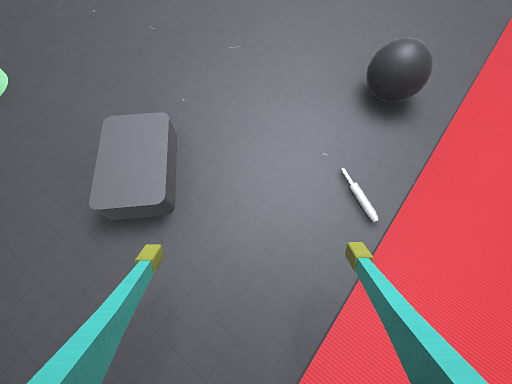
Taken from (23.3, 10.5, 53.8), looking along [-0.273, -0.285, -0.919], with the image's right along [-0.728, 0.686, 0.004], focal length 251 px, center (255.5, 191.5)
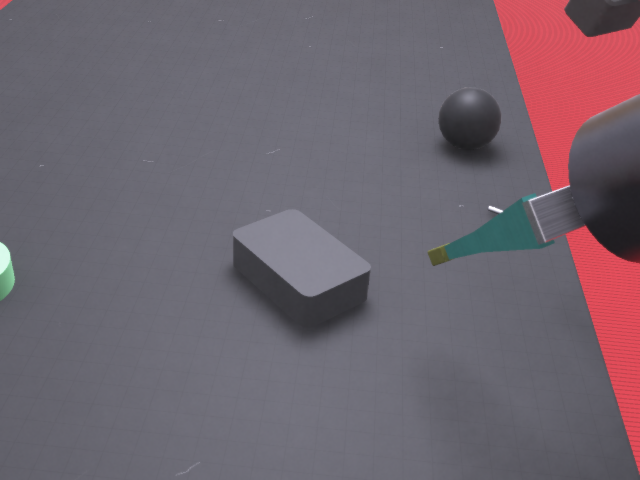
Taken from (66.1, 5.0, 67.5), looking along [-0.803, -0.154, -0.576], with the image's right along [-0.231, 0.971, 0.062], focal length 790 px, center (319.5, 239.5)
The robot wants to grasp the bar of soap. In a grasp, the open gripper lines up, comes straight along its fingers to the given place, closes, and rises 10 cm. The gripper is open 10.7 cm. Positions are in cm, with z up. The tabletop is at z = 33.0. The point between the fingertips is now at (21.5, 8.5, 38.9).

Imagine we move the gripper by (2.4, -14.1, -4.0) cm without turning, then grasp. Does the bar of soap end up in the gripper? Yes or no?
Yes

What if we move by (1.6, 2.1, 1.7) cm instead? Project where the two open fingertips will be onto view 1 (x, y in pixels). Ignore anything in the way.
(148, 301) and (370, 298)

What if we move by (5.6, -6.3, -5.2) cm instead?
(79, 252) and (216, 250)

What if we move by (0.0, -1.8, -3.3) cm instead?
(163, 240) and (311, 239)
